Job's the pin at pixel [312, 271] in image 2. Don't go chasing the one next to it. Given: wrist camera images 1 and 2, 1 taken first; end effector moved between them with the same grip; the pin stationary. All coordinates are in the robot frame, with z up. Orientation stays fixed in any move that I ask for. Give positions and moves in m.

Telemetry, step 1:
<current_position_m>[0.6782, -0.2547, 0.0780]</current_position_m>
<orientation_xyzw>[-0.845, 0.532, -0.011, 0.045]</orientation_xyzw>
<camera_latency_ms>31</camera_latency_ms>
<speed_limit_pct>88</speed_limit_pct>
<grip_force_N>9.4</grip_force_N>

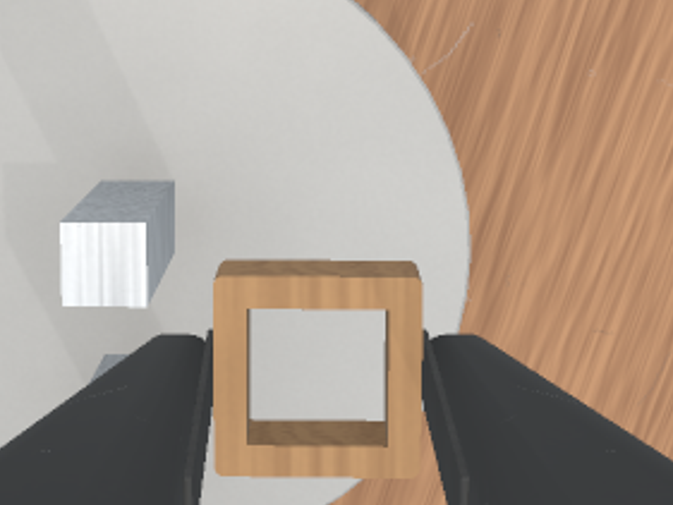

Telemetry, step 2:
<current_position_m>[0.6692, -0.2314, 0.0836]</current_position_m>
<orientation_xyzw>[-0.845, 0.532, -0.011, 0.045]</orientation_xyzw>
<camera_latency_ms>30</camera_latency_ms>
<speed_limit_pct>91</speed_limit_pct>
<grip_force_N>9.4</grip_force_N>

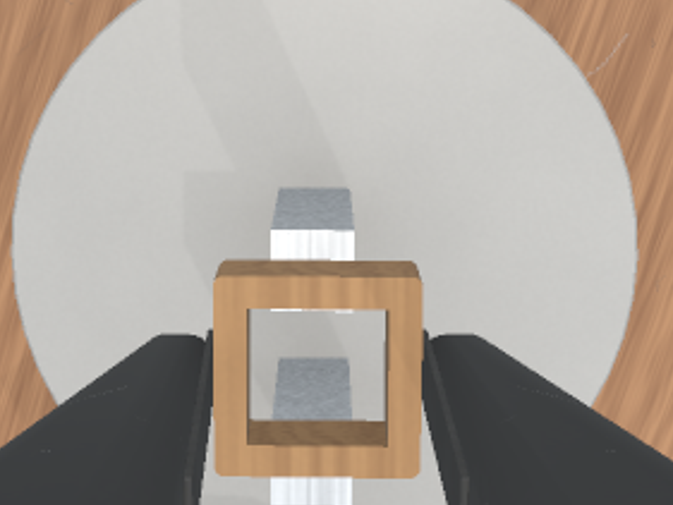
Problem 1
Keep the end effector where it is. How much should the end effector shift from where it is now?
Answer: [0.0000, 0.0000, 0.0000]
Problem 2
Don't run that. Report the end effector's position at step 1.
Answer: [0.6782, -0.2547, 0.0780]
